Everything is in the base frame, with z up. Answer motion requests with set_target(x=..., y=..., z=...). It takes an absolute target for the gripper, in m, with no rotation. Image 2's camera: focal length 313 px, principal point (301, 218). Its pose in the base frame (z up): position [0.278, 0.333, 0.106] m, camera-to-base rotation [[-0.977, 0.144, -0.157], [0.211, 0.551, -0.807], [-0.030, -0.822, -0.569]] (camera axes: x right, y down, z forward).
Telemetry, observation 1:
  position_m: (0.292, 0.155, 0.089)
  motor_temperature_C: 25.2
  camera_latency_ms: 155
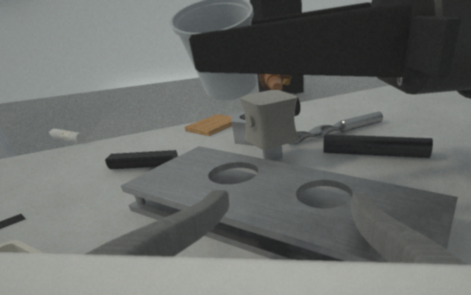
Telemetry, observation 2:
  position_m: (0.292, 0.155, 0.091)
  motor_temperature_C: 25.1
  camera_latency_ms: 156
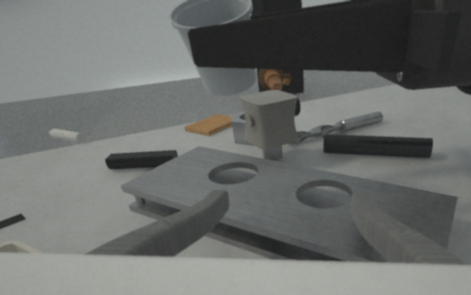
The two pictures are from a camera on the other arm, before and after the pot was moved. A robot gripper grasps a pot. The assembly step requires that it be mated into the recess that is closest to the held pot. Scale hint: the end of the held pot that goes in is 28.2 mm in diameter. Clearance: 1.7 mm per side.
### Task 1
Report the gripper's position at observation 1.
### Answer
(0.292, 0.155, 0.089)
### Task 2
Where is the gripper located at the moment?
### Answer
(0.292, 0.155, 0.091)
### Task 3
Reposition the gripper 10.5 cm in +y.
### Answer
set_target(x=0.292, y=0.260, z=0.091)
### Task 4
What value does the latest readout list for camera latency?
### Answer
156 ms
